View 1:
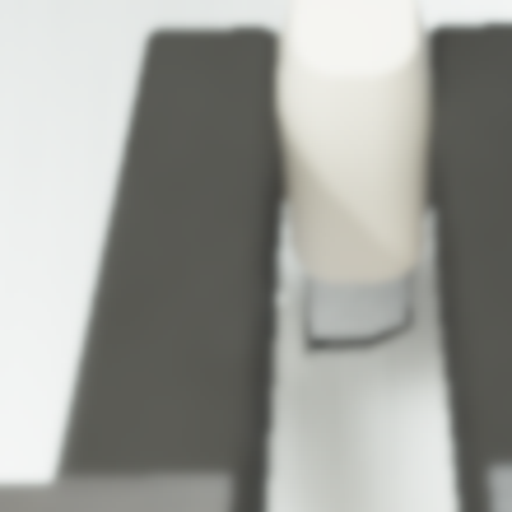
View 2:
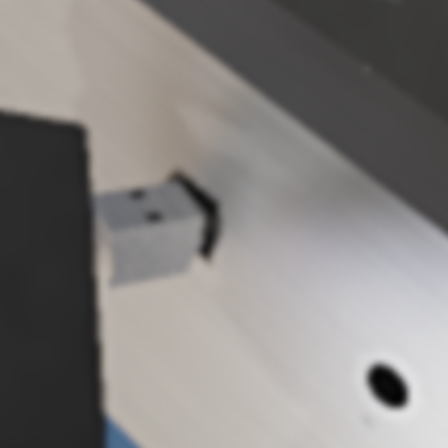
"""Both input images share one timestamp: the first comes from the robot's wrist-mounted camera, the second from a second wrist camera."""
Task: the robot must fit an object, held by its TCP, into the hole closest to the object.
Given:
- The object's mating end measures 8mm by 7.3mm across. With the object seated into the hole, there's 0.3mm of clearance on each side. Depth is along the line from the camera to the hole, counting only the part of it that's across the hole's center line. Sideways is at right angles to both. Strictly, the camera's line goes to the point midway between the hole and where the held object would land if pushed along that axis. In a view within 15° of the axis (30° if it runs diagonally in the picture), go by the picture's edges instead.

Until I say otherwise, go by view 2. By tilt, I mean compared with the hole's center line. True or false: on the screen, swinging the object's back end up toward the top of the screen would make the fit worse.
True

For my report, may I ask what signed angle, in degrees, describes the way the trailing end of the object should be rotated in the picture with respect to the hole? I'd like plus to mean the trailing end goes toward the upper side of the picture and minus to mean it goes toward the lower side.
-15.3°

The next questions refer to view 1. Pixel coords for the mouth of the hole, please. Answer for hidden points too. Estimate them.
x=356, y=291

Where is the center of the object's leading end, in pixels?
x=358, y=292

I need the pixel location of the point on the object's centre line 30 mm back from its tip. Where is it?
x=354, y=56

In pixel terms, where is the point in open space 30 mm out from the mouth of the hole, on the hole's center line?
x=300, y=156

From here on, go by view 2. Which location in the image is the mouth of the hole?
x=190, y=213

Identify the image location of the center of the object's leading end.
x=181, y=223

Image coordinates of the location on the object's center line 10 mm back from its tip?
x=99, y=237

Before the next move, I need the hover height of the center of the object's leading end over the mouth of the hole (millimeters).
2.1 mm

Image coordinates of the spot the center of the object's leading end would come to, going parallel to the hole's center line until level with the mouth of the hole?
x=195, y=215

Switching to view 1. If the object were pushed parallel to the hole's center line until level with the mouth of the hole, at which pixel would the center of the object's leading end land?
x=361, y=300

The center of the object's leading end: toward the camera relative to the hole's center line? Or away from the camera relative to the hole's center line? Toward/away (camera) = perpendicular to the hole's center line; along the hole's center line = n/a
toward

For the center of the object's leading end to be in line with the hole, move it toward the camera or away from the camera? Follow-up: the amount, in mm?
away, 0.8 mm
